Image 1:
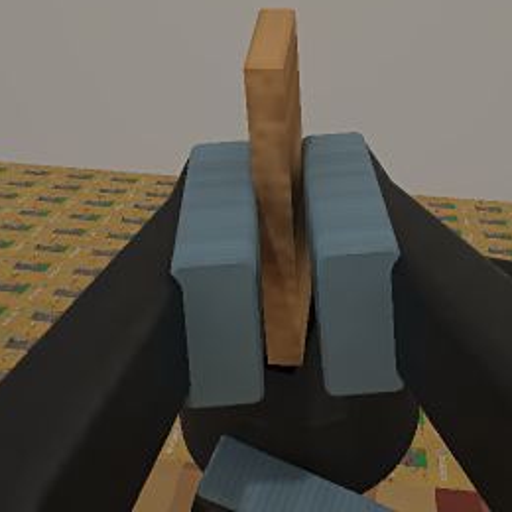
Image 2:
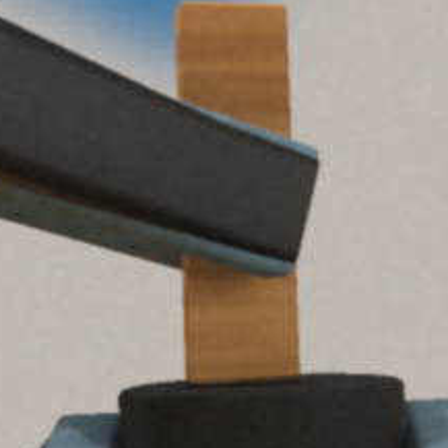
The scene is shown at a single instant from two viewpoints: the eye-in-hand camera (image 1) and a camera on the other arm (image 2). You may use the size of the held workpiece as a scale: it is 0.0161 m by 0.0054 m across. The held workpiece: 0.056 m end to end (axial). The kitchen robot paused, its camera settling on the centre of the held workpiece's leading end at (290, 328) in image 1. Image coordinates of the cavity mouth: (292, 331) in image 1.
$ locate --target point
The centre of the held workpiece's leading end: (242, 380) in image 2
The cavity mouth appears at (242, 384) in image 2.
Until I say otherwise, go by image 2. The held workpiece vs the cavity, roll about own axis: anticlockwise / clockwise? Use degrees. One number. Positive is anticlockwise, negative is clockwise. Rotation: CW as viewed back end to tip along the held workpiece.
13
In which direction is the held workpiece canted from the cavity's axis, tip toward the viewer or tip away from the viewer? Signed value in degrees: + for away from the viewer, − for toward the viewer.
0
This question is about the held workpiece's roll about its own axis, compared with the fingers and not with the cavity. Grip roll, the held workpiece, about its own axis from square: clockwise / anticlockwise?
Clockwise
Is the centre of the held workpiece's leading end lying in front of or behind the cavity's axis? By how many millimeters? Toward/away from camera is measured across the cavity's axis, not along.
0 mm
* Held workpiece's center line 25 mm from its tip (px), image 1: (282, 207)
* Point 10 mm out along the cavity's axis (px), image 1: (288, 285)
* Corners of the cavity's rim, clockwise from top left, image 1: (291, 291), (325, 298), (292, 375), (256, 366)
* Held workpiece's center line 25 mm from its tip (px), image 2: (237, 210)
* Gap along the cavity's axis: 1 mm
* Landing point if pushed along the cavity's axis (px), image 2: (242, 384)
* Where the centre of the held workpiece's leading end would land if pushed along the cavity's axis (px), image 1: (290, 331)
